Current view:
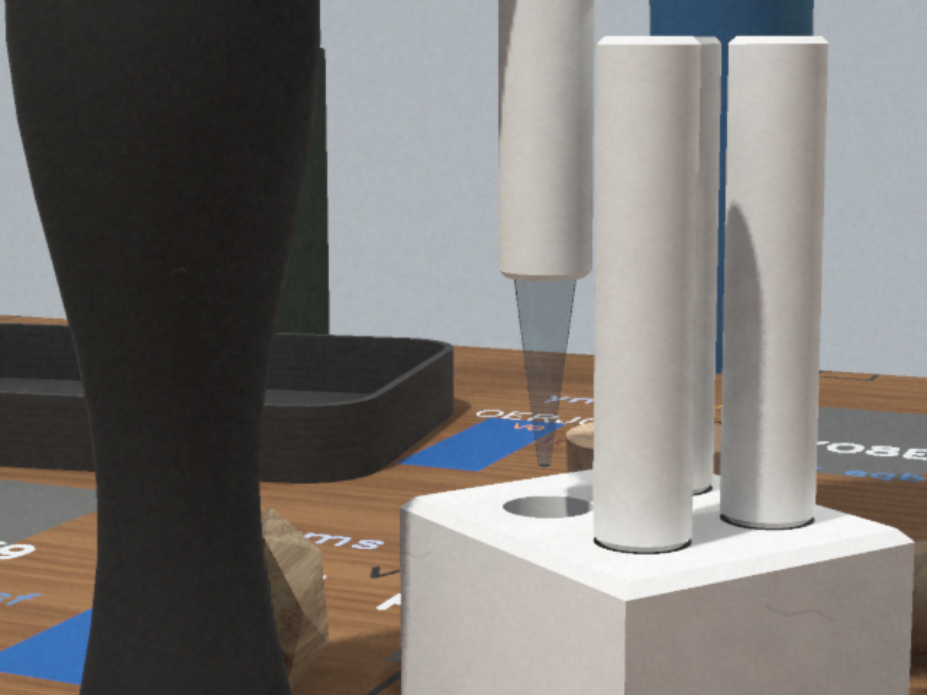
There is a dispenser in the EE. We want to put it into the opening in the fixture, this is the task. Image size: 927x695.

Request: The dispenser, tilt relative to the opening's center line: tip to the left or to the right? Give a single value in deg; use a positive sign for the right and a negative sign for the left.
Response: 0

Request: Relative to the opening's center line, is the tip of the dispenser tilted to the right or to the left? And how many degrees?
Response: 0 degrees
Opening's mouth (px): (548, 506)
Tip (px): (544, 465)
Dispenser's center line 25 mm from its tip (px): (545, 294)
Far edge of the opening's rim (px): (548, 495)
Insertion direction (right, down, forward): [0.00, 0.99, 0.16]
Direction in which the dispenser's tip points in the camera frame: [0.00, 0.99, 0.16]
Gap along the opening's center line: 6.4 mm
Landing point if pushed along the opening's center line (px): (544, 508)
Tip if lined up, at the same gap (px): (548, 464)
